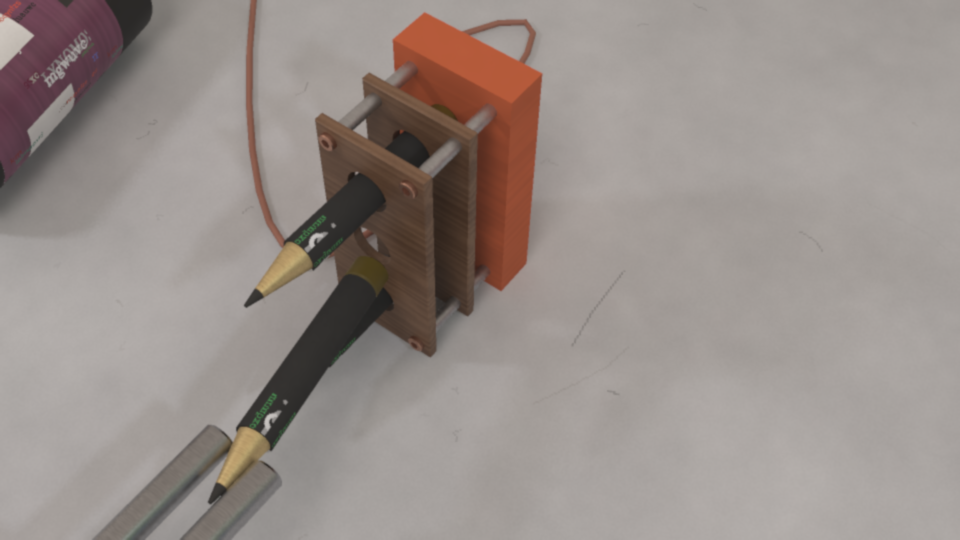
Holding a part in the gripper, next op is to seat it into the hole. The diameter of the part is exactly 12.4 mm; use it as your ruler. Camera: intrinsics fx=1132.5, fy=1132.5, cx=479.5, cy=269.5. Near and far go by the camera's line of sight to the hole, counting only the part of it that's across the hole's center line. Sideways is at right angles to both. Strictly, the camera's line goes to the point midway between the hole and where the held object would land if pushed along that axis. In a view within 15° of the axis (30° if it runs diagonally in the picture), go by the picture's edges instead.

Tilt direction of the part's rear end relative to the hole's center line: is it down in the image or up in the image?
Down
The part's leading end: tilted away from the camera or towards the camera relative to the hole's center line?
Away
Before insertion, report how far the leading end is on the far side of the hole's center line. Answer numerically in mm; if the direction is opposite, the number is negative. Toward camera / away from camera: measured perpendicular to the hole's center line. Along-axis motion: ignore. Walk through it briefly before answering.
Leading end at (373, 267), hole at (372, 246)
Gap along the axis ≈ 6.5 mm
Pushed straight in, it lands at (385, 254)
Its miss has a component of 3.5 px towards the camera
Scale that way ≈ 1.35 px/mm
Offset = 3.5 / 1.35 = 2.6 mm
Answer: -2.6
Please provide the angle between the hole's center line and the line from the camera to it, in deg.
64
